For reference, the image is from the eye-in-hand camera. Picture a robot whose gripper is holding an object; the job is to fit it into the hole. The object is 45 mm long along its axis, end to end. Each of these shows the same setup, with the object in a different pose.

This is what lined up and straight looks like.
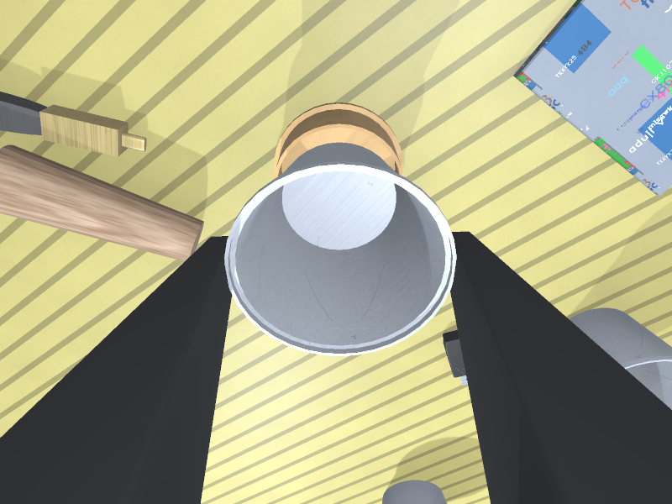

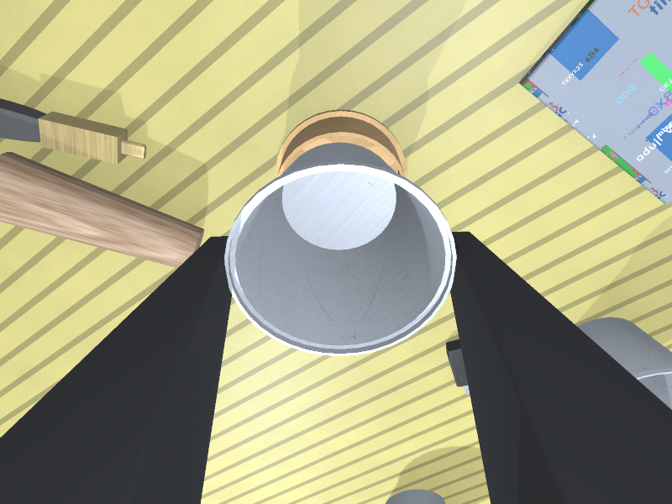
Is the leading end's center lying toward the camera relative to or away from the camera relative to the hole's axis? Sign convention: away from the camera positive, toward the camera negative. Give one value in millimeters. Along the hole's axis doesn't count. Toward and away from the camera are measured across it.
-1.5
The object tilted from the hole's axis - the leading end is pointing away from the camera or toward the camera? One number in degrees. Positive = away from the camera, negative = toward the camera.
-0.3
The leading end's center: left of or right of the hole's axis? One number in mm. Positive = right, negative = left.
-0.7
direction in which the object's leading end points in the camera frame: [0.00, -0.54, 0.84]

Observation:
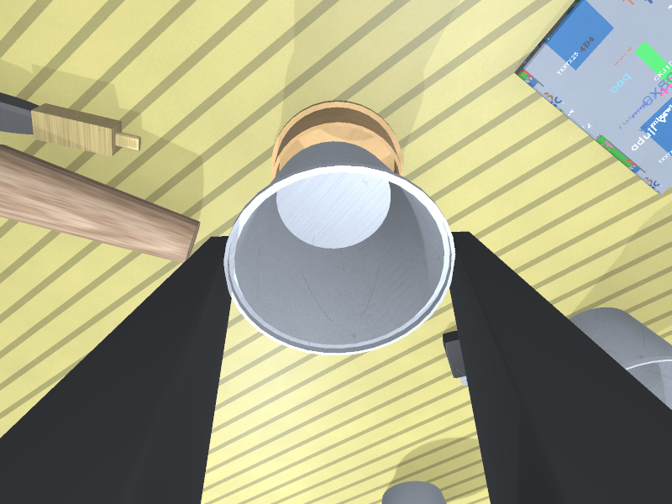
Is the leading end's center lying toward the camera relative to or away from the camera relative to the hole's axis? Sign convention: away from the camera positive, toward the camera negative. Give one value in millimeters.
0.9
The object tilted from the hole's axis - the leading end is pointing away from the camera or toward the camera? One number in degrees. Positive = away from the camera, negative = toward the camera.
-0.7
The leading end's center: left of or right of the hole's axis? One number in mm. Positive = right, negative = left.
-1.5
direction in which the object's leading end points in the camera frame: [-0.05, -0.55, 0.84]

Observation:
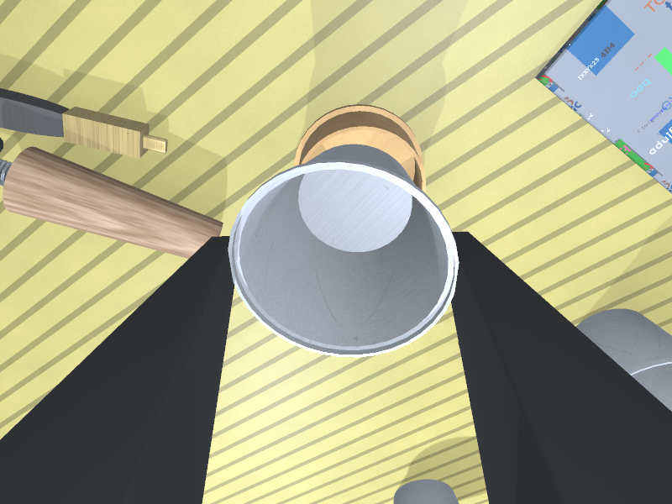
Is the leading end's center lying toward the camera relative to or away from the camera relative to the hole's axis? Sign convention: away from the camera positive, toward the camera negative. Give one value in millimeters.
-0.5
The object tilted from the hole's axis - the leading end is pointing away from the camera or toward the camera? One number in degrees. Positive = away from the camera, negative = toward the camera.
2.1
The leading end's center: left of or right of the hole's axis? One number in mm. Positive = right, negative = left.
-2.6
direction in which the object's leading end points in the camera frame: [0.12, -0.52, 0.85]

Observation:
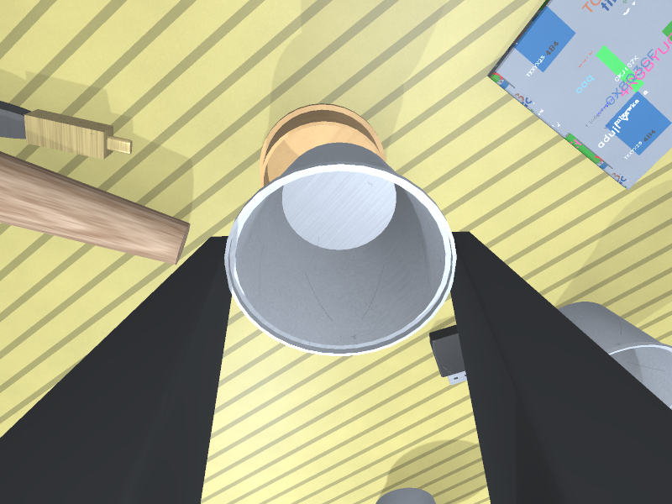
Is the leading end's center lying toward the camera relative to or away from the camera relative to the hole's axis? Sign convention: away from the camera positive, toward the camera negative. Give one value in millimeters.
0.6
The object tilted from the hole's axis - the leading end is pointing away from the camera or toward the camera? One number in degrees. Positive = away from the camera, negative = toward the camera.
-2.6
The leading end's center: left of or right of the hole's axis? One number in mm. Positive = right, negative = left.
4.7
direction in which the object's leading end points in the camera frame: [0.00, -0.54, 0.84]

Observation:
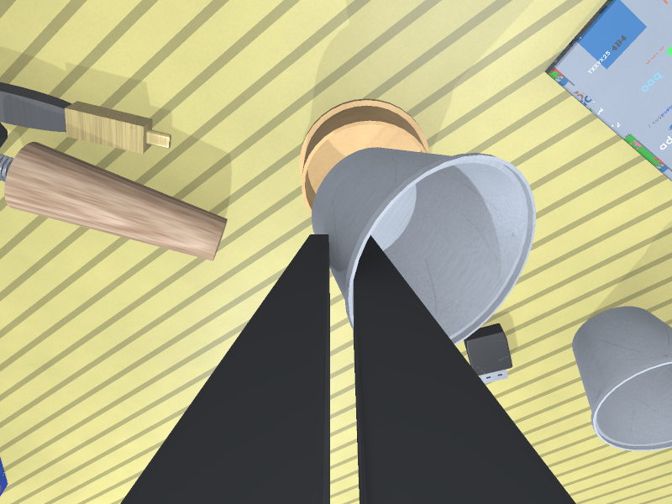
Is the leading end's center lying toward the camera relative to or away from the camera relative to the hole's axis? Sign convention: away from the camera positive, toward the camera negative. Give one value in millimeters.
2.3
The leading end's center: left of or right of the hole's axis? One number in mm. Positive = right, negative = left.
-1.2
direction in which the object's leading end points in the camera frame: [-0.45, -0.44, 0.78]
